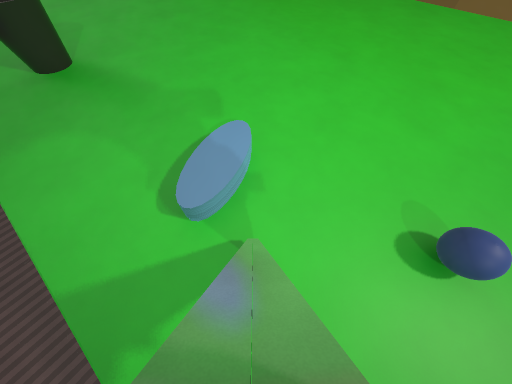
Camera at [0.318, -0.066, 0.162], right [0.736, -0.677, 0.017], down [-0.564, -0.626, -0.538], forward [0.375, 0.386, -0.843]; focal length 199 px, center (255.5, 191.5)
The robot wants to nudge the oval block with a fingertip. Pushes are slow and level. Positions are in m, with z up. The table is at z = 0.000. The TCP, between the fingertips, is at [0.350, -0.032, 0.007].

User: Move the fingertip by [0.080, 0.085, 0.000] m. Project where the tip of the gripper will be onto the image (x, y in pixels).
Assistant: [254, 142]

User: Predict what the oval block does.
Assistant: It slides along with almost no turn.

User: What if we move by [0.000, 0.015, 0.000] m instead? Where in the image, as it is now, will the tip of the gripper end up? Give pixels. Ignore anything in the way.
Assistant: [240, 234]

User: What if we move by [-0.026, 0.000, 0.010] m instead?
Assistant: [225, 269]

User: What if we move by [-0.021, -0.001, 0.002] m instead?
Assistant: [232, 268]
